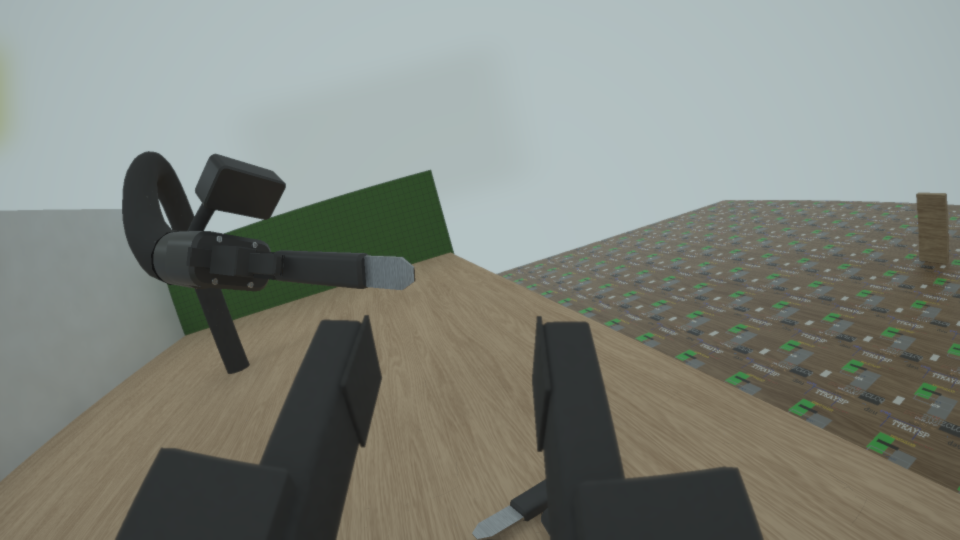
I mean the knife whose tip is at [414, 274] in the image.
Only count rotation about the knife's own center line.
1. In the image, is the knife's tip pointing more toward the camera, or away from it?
Toward

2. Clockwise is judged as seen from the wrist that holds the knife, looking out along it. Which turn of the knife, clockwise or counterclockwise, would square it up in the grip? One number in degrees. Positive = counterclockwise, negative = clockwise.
+15

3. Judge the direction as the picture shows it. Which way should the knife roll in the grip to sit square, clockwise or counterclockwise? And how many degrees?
Clockwise, 15 degrees

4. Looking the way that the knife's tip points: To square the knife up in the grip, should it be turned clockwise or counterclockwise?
Counterclockwise
